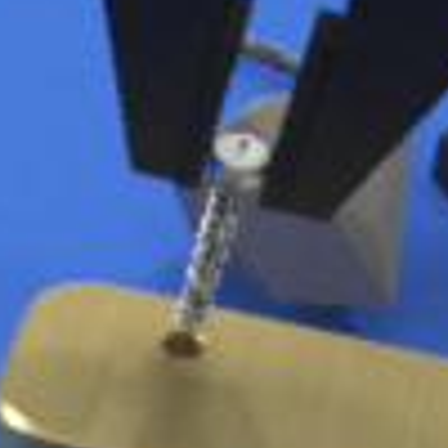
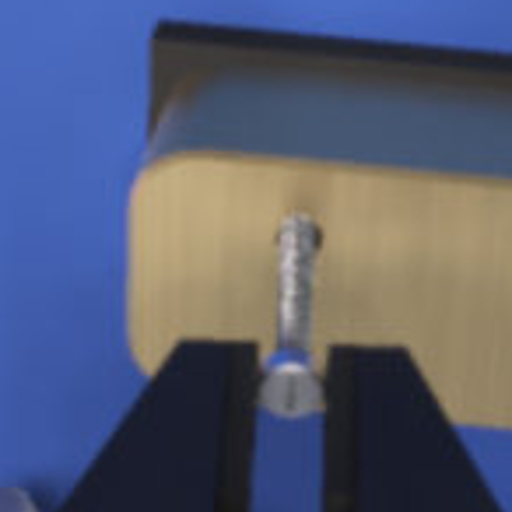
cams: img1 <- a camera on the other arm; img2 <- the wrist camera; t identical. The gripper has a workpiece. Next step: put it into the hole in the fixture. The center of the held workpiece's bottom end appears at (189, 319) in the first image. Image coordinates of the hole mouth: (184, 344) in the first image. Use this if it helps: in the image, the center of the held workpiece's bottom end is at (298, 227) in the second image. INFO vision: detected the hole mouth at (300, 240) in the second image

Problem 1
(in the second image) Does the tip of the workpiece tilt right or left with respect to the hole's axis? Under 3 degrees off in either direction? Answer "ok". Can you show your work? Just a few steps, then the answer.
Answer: Tip at (298, 227)
20 mm back along its center line: (292, 373)
If it were straight, that would be at (273, 347)
The difference has a component of 23.7 px right
At about 12.15 px/mm, that's 23.7 / 12.15 = 2.0 mm
Its tail end leans asin(2.0 / 20) = 6° that way, so its tip points left
Final answer: Left
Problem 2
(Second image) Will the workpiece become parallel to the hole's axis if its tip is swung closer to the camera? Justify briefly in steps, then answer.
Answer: If it were straight, the workpiece would be seen about 30° from end-on
It's seen about 37° from end-on
Its tail end leans 37 - 30 = 7° farther from the camera, so its tip points closer to the camera
Final answer: No
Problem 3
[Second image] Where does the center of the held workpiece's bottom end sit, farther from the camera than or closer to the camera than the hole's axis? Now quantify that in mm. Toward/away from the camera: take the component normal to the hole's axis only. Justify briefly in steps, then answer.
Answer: The second image: tip at (298, 227), hole at (300, 240)
The first image: tip at (189, 319), hole at (184, 344)
Let g be the gap along the axis, d the offset away from the second image's camera, and s the offset to the right in the second image
s ≈ -0.4 mm
In the second image it looks -1.2 mm out along the axis: 0.51 g + 0.86 d = -1.2
In the first image it looks 2.6 mm out along the axis: 0.82 g - 0.57 d - 0.11 s = 2.6
Solving: g = 1.5 mm, d = -2.3 mm
Final answer: 2.3 mm closer
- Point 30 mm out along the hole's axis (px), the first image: (234, 87)
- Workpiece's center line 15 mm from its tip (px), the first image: (223, 209)
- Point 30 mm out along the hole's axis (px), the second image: (260, 432)
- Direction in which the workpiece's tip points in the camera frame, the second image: [-0.03, -0.56, 0.83]
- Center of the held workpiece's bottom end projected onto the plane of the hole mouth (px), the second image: (300, 218)
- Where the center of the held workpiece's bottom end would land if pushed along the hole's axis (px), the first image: (187, 331)
